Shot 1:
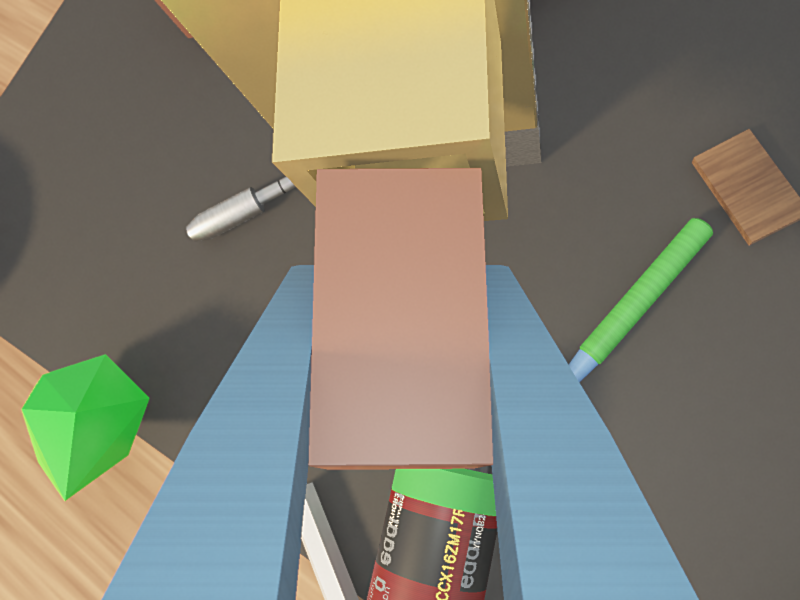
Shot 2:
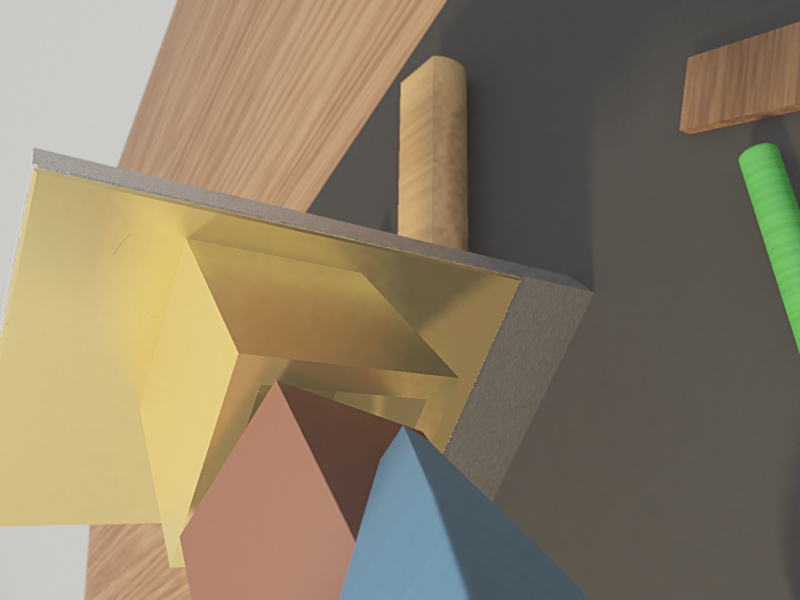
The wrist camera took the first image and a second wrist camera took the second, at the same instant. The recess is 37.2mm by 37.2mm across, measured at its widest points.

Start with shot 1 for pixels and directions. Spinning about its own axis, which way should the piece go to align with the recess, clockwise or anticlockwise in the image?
It should go anticlockwise.
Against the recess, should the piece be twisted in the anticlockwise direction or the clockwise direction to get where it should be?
anticlockwise
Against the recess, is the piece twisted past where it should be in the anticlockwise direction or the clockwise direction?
clockwise
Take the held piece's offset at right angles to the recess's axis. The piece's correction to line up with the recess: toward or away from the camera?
Away
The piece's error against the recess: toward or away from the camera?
Toward
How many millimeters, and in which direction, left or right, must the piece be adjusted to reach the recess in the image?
1 mm, right
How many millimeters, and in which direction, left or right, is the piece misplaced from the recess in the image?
1 mm, left
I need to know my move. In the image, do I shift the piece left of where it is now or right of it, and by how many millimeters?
Right of it, 1 mm
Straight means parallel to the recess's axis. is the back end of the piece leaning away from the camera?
no
